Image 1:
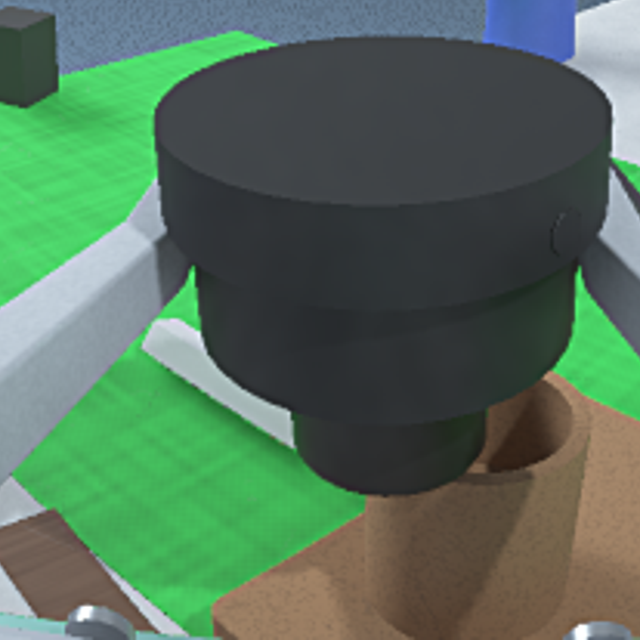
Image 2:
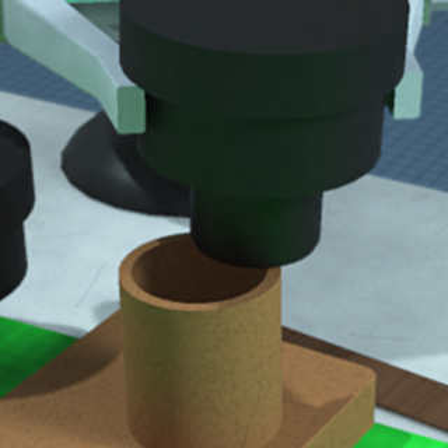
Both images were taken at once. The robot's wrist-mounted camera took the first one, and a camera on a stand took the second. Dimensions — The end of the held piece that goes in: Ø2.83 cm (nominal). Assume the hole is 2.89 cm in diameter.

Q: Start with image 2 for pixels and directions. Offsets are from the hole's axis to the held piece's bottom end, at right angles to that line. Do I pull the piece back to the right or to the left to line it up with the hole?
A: left

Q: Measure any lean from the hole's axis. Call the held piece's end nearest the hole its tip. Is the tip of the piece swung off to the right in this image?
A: No.

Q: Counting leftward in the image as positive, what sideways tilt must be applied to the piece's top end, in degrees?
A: 2.8°

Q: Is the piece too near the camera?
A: No

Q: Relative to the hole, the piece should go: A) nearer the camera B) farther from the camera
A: A
